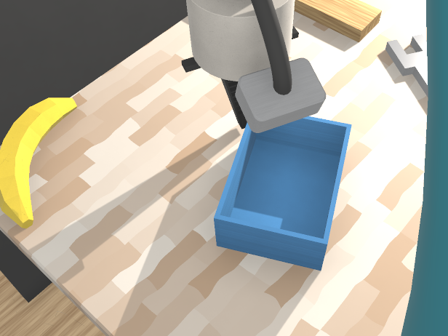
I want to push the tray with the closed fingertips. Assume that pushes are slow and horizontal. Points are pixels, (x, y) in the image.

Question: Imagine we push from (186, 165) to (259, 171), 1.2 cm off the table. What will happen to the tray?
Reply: It slides, and turns clockwise by about 15° (seen from above).
